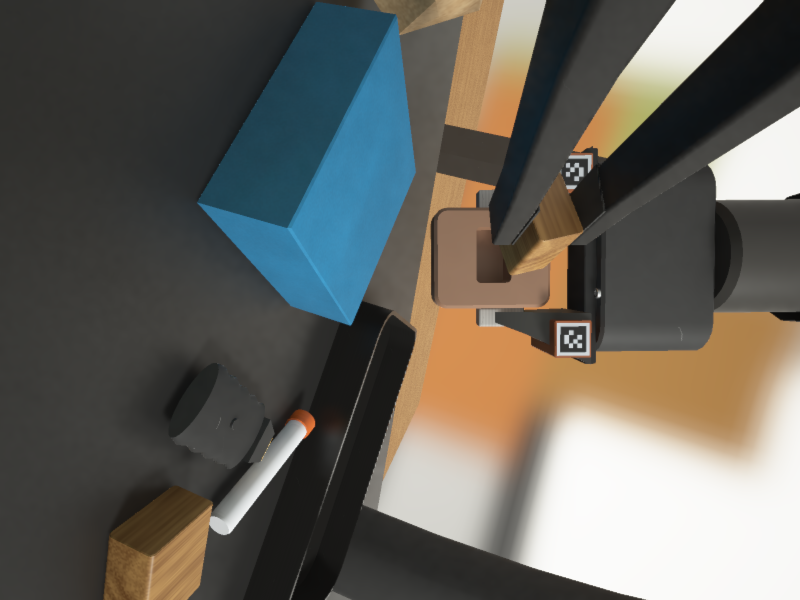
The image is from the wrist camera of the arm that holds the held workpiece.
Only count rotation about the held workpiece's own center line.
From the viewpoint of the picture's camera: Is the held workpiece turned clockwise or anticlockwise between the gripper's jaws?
anticlockwise

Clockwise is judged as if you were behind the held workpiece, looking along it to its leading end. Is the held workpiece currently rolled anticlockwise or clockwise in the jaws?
anticlockwise

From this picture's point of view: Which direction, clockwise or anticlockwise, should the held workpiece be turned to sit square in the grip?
clockwise

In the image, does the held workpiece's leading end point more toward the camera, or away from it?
away

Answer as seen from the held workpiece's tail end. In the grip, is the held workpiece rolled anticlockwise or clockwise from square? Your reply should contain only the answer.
anticlockwise
